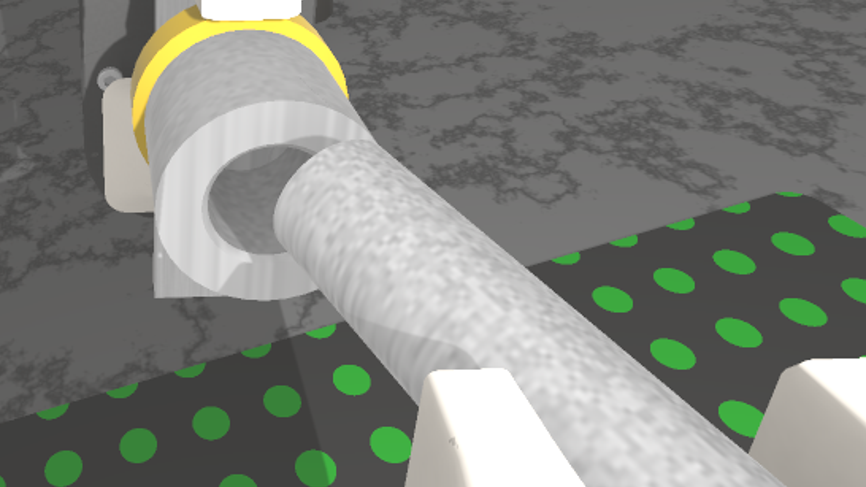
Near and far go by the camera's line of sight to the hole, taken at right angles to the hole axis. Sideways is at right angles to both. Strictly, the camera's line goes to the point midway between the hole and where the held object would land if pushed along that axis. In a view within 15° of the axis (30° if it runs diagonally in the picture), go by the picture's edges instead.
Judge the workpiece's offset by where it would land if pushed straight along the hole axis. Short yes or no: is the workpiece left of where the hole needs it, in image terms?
No
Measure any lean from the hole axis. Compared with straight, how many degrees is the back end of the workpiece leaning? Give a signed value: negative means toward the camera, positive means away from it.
+13.8°
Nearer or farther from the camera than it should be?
nearer
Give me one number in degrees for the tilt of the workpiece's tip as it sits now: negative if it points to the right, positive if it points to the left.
+16.9°
